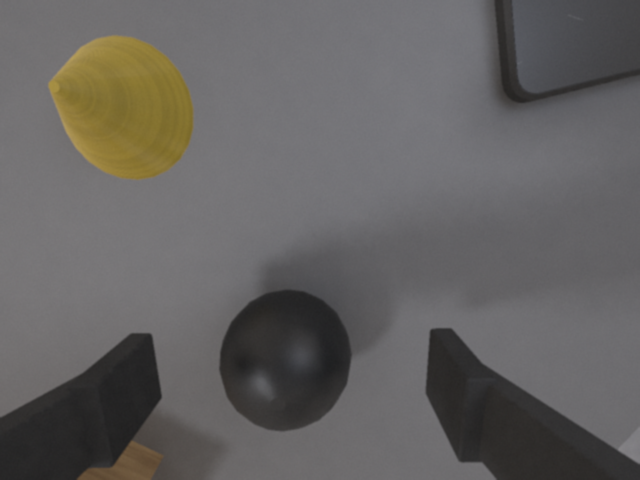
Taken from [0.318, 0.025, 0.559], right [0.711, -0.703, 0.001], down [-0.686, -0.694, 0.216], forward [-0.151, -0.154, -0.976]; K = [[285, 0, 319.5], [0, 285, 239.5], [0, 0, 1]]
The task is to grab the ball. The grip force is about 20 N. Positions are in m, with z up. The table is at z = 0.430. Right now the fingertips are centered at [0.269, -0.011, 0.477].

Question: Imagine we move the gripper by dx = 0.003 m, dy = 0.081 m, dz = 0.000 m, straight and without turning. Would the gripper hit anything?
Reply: No.
